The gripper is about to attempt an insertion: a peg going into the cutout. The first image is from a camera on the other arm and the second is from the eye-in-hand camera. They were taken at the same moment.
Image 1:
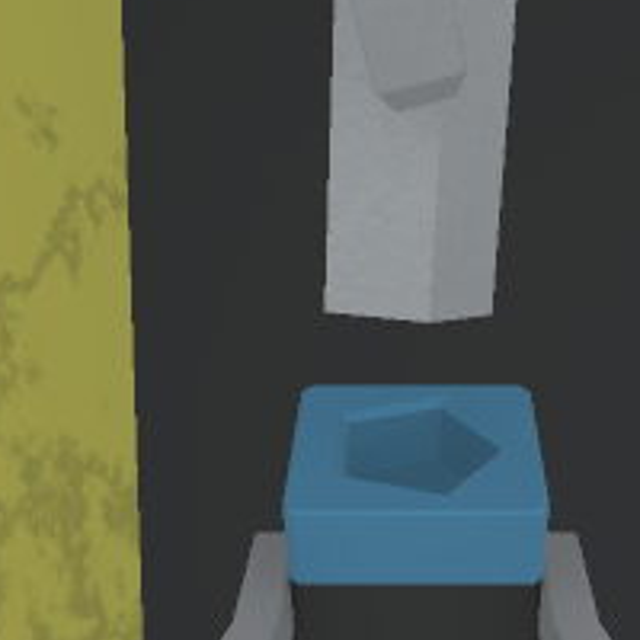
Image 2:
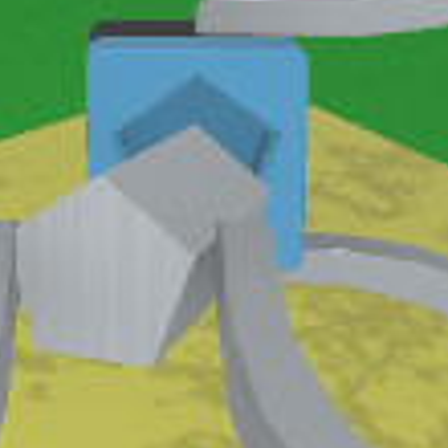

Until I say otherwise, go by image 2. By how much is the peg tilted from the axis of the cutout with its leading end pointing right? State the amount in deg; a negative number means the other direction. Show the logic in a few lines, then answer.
Leading end at (190, 207)
20 mm back along its center line: (129, 253)
If it were straight, that would be at (202, 269)
The difference has a component of 72.7 px left
At about 11.51 px/mm, that's 72.7 / 11.51 = 6.3 mm
Its rear end leans asin(6.3 / 20) = 18° that way, so its leading end points right
Answer: 18
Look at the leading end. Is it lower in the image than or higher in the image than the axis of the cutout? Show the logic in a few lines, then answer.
Leading end at (190, 207), cutout at (196, 162)
Gap along the axis ≈ 14.2 mm
Pushed straight in, it lands at (184, 173)
Its miss has a component of 11.3 px down in the image
Scale that way ≈ 8.77 px/mm
Offset = 11.3 / 8.77 = 1.3 mm
Answer: Lower
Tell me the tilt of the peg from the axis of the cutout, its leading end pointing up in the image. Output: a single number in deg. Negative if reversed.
-3
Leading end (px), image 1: (402, 309)
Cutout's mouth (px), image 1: (415, 442)
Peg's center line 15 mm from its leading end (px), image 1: (411, 144)
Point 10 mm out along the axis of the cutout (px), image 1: (415, 355)
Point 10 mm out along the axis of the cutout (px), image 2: (202, 184)
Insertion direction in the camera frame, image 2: [0.00, -0.23, 0.97]
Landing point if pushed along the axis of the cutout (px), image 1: (403, 435)
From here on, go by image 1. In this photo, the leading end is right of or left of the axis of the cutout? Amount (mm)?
Left, 1.3 mm
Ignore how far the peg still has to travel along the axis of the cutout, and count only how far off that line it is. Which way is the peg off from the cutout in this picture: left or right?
left
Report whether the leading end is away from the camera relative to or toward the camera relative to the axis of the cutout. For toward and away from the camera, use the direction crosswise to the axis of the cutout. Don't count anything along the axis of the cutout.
Away
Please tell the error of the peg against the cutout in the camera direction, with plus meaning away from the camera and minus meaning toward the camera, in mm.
+1.4 mm
